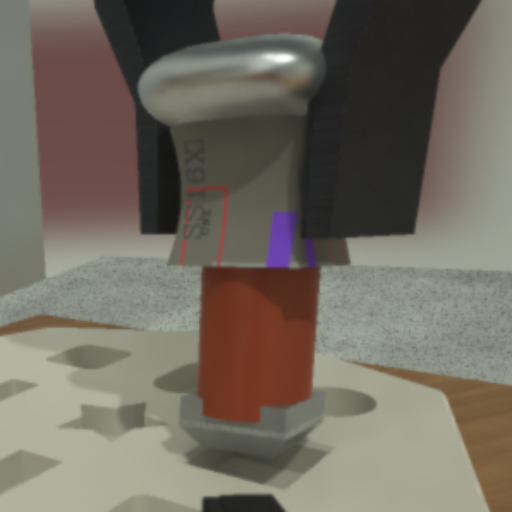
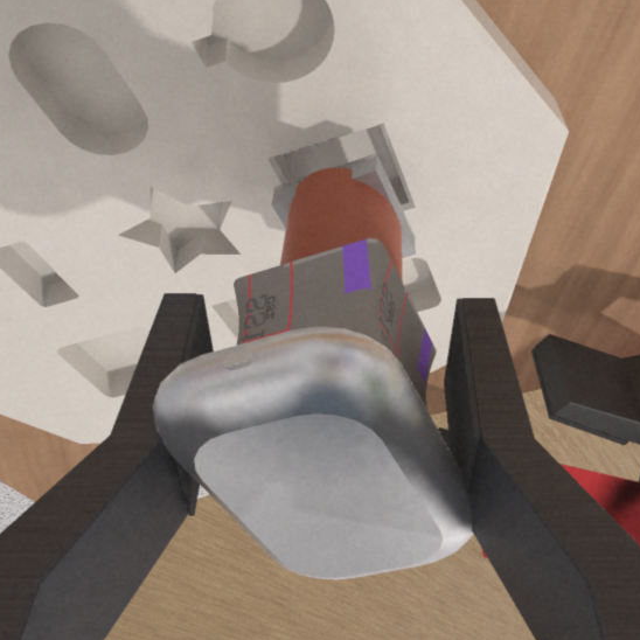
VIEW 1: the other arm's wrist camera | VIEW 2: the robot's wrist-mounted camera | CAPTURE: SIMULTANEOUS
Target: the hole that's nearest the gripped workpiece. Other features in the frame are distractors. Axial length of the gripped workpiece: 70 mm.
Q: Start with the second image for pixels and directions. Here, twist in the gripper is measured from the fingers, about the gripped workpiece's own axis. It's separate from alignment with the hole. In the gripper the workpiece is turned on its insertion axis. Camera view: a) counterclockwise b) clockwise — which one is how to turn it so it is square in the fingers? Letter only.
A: b
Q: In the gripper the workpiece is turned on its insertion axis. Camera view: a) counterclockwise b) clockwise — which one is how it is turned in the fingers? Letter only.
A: a
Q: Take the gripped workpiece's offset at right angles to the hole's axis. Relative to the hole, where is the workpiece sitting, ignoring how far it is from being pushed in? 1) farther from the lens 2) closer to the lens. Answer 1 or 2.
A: 1
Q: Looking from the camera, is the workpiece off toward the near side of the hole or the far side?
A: Far side
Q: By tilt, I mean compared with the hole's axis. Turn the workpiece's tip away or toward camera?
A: toward
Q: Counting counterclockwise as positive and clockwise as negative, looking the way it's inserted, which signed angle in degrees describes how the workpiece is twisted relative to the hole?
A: 4°
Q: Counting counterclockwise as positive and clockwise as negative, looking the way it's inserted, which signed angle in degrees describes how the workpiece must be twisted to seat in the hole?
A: -4°
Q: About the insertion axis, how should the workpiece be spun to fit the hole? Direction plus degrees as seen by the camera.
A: CW 4°
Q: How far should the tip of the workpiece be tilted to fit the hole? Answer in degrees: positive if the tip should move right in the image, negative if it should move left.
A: -5°
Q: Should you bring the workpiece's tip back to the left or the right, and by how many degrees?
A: The left, 5°
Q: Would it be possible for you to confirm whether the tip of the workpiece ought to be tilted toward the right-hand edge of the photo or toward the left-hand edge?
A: It ought to be tilted toward the left-hand edge.
